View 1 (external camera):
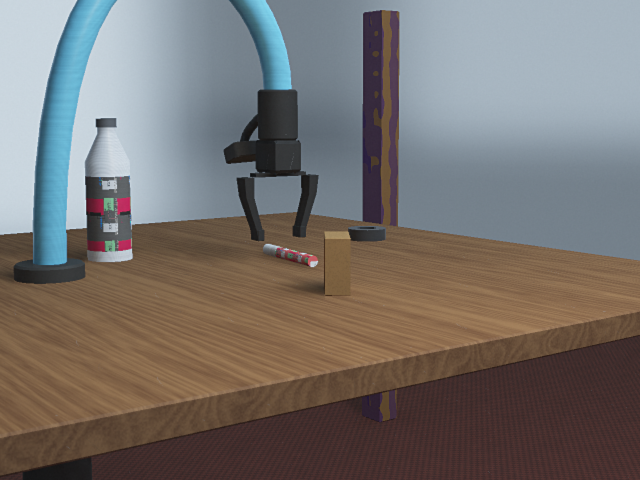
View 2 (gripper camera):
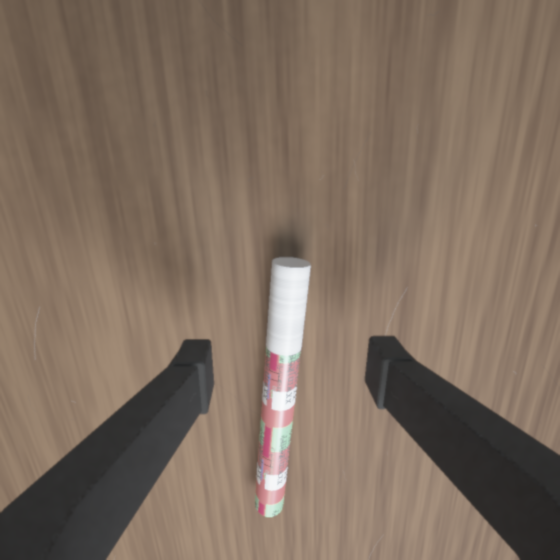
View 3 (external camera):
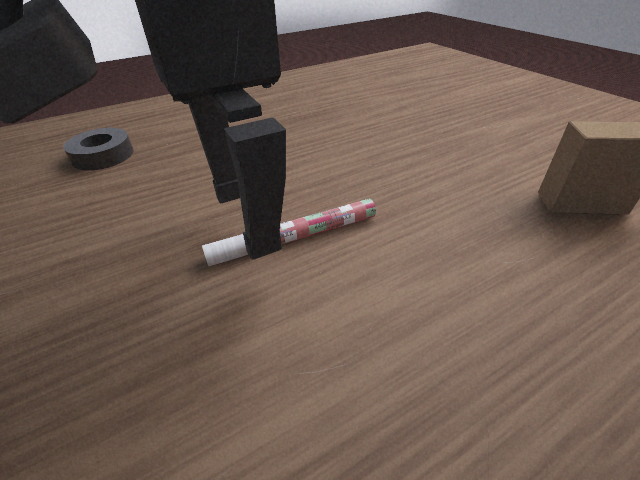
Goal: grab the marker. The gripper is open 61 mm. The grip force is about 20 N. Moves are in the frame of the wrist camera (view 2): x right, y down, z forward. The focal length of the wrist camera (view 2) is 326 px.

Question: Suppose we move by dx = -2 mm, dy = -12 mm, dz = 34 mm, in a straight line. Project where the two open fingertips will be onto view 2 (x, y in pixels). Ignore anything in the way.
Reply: [223, 321] and [344, 319]

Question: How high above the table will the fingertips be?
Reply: -8 mm

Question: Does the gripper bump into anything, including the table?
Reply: Yes.
